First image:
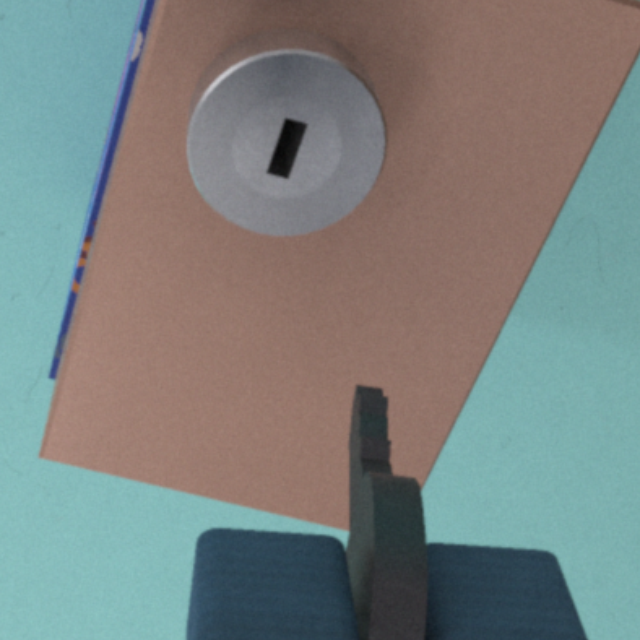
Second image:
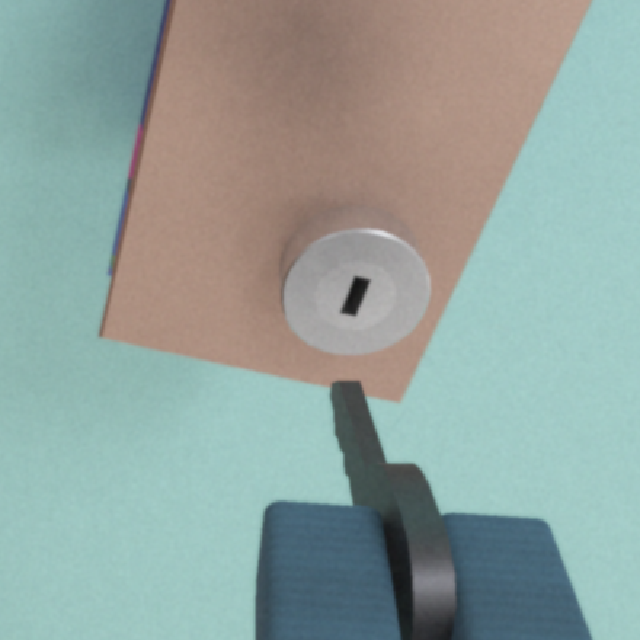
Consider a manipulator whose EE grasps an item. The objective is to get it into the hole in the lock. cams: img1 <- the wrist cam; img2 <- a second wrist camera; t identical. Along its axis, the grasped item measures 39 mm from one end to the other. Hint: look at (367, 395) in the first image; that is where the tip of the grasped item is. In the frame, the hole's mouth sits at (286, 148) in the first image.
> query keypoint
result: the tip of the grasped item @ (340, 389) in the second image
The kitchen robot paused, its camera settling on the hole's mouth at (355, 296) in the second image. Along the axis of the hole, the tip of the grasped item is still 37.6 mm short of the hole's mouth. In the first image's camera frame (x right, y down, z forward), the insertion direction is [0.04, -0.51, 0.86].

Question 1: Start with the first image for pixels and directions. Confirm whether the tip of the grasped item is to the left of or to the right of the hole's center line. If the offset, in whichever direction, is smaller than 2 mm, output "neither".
right
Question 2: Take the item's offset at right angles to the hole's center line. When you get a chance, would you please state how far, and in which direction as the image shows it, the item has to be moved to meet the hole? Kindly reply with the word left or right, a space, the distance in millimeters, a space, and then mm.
left 3.9 mm
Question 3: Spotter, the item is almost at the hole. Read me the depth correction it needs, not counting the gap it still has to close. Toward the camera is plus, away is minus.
+11.4 mm
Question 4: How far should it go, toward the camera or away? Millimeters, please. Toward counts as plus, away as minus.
+11.4 mm
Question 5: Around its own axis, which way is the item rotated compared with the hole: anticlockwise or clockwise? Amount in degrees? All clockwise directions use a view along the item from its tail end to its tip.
anticlockwise, 11 deg
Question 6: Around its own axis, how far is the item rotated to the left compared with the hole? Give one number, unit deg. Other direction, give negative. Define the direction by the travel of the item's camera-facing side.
11
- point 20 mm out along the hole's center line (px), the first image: (297, 220)
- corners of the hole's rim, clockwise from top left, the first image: (285, 117), (308, 123), (288, 179), (266, 173)
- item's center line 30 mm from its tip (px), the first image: (375, 625)
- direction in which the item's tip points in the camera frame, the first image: [0.14, -0.51, 0.85]
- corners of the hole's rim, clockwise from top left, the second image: (354, 275), (371, 279), (356, 316), (339, 313)
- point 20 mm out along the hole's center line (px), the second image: (369, 369)
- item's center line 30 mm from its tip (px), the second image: (398, 583)
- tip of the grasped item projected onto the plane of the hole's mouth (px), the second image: (319, 240)
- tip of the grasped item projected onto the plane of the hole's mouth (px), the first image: (332, 225)
